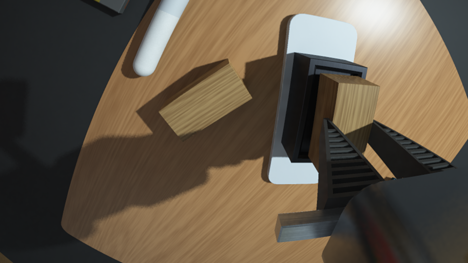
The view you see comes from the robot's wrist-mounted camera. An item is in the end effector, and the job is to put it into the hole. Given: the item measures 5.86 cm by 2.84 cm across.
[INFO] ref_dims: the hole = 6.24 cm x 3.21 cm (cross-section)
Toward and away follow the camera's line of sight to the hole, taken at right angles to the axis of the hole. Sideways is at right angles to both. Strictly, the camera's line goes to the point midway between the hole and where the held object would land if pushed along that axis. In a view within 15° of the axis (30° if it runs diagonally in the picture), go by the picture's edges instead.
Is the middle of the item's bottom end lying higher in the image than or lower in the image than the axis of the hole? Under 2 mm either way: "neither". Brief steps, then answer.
Leading end at x=333, y=117, hole at x=330, y=116
Gap along the axis ≈ 1.4 mm
Pushed straight in, it lands at x=332, y=116
Its miss has a component of 1.2 px up in the image
Scale that way ≈ 1.45 px/mm
Offset = 1.2 / 1.45 = 0.8 mm
So: neither

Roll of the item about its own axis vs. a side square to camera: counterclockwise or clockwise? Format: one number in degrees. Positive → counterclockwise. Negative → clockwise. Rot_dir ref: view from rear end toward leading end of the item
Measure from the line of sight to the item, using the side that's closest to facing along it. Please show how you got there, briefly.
Across its leading end, its midline runs from x=325, y=155 to x=339, y=74
Square to the camera, that would run from x=305, y=149 to x=360, y=84
So it's rolled about 35° counterclockwise
So: +35

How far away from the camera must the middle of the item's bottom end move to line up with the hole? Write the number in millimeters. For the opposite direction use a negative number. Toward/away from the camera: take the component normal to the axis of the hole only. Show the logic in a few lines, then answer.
Leading end at x=333, y=117, hole at x=330, y=116
Gap along the axis ≈ 1.4 mm
Pushed straight in, it lands at x=332, y=116
Its miss has a component of 1.4 px away from the camera
Scale that way ≈ 1.21 px/mm
Offset = 1.4 / 1.21 = 1.2 mm
So: -1.2
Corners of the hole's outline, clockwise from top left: x=317, y=68, x=359, y=74, x=339, y=156, x=300, y=156
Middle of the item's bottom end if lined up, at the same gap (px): x=331, y=117
